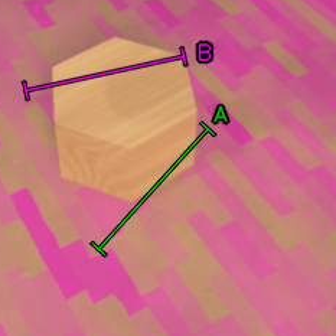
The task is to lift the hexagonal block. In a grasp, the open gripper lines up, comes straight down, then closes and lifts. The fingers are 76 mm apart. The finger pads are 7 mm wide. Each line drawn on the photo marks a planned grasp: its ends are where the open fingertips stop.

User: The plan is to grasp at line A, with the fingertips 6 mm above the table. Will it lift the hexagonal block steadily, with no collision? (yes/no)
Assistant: no
